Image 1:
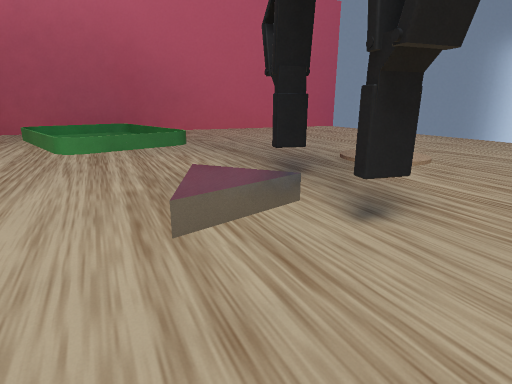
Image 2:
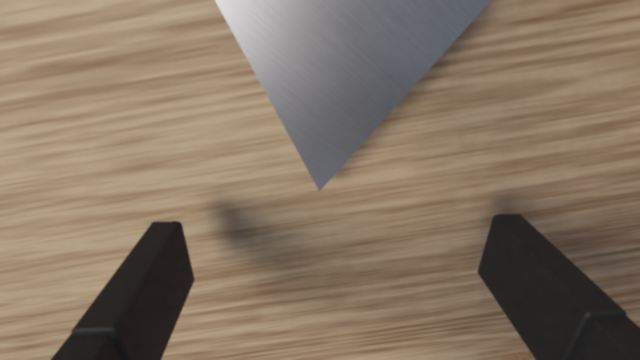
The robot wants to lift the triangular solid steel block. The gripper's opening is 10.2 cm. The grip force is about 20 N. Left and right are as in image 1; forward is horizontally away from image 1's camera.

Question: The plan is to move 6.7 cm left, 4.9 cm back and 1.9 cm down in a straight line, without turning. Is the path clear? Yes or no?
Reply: No
